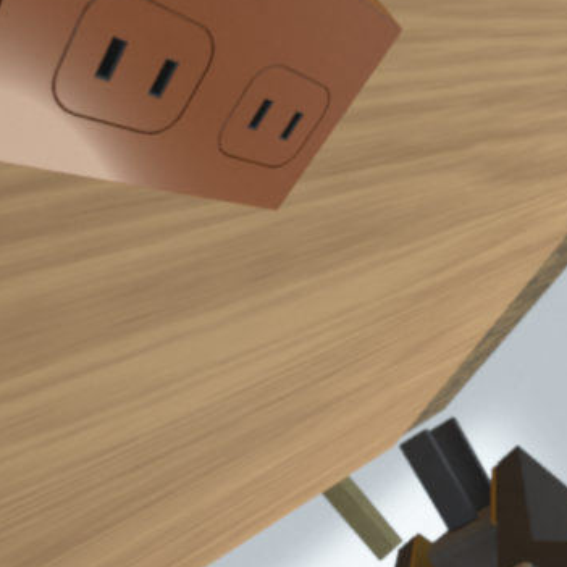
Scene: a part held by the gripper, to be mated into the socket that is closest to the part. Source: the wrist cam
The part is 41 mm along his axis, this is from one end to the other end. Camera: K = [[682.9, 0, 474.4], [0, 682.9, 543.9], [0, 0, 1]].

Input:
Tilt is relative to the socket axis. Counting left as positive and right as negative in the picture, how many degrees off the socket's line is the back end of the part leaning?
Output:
10.2°

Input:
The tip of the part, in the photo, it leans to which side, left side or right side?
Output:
right

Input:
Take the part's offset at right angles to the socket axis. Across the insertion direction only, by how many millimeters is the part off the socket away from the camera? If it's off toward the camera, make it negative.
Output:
-3.2 mm

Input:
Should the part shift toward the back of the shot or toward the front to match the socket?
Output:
Toward the back

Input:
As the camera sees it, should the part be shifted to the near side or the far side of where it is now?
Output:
the far side

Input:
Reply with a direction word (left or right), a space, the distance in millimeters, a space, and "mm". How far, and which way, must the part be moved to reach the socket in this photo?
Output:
right 1.9 mm

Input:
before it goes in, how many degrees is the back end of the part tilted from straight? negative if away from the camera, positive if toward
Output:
-5.0°

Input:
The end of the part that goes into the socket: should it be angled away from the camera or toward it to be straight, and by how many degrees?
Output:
Away from the camera, 5.0°
